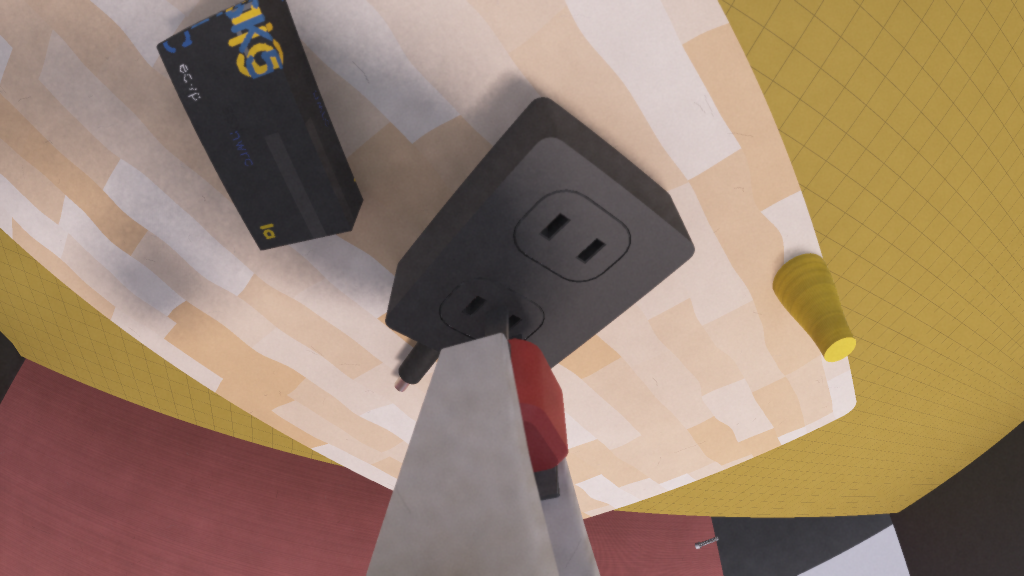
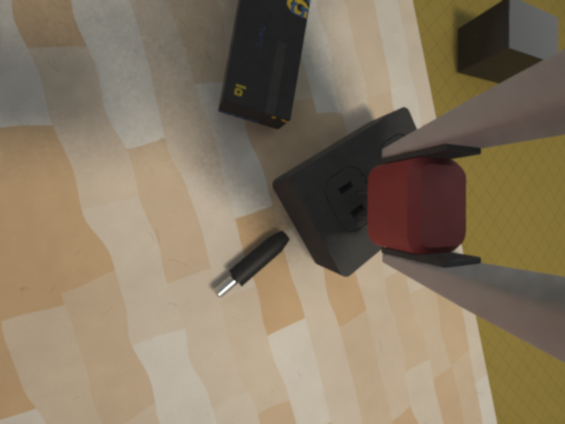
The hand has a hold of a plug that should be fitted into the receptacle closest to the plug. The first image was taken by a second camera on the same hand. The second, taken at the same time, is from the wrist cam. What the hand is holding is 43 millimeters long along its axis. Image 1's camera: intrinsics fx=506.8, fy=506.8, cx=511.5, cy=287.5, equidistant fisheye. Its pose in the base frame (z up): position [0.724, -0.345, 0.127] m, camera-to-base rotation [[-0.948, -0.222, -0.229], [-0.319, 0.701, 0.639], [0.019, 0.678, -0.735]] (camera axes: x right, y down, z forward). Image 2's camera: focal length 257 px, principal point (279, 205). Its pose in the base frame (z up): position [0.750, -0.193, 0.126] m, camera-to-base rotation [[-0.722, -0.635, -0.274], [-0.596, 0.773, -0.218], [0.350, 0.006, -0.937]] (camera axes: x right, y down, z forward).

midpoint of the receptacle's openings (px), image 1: (491, 315)
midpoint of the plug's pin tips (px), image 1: (505, 323)
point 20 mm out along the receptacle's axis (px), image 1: (491, 369)
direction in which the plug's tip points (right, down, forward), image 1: [-0.02, -0.68, 0.73]
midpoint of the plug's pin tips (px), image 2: (359, 205)
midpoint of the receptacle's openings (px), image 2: (351, 199)
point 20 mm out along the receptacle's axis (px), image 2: (382, 198)
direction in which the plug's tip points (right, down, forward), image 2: [-0.35, -0.01, 0.94]
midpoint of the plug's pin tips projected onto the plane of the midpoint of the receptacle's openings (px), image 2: (357, 205)
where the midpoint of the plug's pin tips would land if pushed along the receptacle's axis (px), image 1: (504, 319)
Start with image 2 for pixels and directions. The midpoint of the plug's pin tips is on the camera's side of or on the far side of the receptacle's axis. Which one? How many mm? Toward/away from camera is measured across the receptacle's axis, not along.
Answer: 2.9 mm to the far side
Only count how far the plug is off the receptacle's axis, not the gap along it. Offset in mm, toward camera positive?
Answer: -2.9 mm
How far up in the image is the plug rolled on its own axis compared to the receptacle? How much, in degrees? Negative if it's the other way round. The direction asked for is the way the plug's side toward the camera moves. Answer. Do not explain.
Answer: +31
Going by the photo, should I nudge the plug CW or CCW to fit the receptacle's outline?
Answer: Nudge it 31° CCW.
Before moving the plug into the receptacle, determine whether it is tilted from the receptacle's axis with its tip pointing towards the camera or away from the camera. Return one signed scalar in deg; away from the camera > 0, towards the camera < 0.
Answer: 0
